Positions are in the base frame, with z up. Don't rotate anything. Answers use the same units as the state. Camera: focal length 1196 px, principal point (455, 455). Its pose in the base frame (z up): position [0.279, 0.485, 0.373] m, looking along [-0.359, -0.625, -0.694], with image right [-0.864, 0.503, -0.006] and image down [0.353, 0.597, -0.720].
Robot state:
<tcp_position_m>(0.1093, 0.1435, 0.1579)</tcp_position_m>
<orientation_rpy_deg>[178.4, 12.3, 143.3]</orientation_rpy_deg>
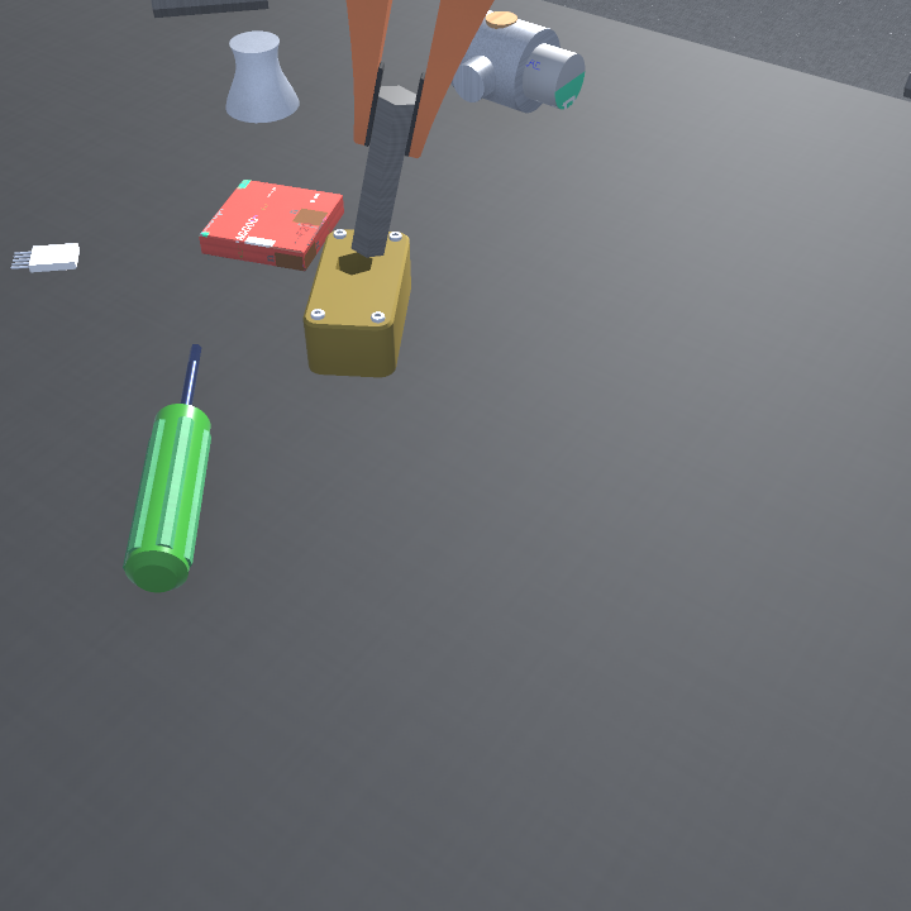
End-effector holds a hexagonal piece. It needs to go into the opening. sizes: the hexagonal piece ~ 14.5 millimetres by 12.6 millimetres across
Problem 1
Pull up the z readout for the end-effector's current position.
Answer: 0.1579 m
